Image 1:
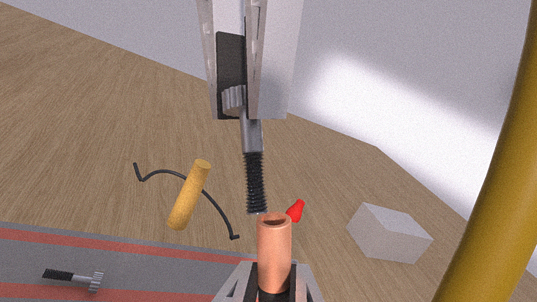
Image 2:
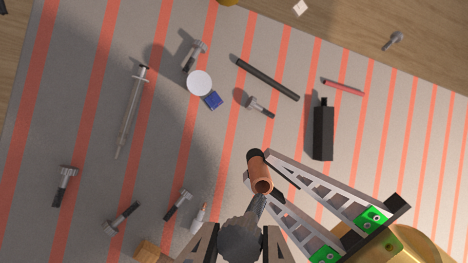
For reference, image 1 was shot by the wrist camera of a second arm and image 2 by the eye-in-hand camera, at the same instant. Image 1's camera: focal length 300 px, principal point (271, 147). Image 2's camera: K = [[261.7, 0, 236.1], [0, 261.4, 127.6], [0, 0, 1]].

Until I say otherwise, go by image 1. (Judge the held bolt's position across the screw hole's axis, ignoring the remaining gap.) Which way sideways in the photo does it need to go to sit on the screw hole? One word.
right
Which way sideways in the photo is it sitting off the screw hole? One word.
left
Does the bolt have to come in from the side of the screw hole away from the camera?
No
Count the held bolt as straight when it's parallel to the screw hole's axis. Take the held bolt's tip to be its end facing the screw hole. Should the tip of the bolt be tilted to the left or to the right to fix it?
The tip should be tilted to the left.
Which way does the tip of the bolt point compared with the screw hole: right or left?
Right
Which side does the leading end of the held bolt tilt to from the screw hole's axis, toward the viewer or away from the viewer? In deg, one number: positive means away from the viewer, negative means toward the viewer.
-21
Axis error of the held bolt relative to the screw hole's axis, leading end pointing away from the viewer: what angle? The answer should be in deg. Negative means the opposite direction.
-21
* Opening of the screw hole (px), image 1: (273, 219)
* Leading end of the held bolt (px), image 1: (257, 213)
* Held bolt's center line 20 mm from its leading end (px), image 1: (253, 155)
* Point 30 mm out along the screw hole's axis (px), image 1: (273, 136)
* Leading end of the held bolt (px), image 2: (259, 199)
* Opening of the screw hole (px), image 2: (262, 186)
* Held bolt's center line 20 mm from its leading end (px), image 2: (251, 217)
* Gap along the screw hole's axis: 3 mm
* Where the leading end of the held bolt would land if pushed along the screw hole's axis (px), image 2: (259, 195)
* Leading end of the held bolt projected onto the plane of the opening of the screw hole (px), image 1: (257, 222)
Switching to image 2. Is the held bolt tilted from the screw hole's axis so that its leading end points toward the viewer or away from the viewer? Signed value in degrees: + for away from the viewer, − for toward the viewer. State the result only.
13
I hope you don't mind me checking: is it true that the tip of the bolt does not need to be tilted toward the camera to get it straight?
No
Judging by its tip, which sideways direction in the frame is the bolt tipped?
Right
